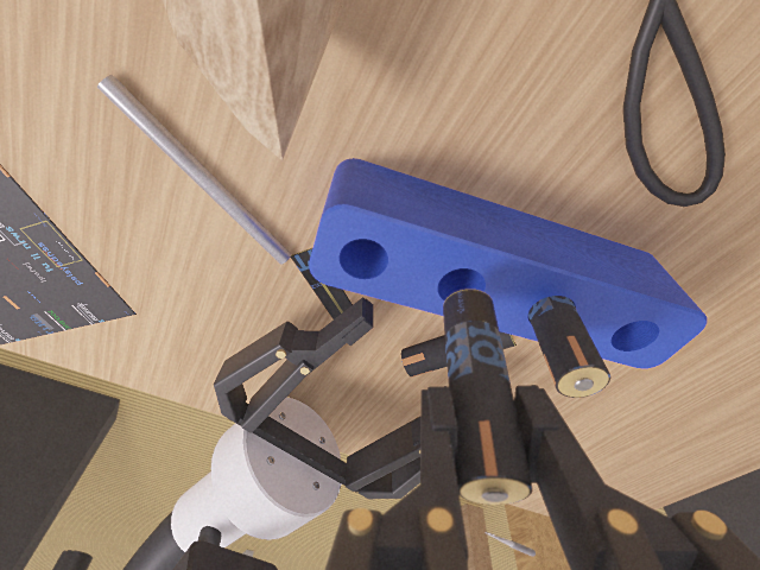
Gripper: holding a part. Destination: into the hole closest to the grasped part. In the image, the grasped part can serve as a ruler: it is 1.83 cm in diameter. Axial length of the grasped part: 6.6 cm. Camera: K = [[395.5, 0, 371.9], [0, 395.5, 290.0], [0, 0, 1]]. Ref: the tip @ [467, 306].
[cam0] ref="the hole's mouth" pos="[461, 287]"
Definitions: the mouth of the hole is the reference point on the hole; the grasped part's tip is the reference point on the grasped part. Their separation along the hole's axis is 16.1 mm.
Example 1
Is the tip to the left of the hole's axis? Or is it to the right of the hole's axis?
Right
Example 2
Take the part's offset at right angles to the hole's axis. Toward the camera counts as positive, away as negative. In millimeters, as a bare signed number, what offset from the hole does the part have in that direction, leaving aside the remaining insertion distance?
4
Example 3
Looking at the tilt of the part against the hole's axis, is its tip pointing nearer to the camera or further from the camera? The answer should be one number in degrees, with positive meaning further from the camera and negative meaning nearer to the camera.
-3
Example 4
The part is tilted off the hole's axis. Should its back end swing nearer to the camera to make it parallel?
Yes
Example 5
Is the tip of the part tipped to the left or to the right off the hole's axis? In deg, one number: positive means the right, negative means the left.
+3
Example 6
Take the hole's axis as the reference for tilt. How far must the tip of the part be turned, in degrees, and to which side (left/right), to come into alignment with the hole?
3 degrees, left
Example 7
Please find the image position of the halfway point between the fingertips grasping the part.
[480, 412]
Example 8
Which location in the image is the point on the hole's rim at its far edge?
[465, 304]
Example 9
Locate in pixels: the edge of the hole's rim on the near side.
[457, 269]
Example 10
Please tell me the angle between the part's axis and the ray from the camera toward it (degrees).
46°
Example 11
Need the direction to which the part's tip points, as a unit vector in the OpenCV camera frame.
[0.07, -0.68, 0.73]
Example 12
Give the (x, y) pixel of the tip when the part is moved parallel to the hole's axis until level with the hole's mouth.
[462, 279]
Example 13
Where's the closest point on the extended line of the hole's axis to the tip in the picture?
[466, 314]
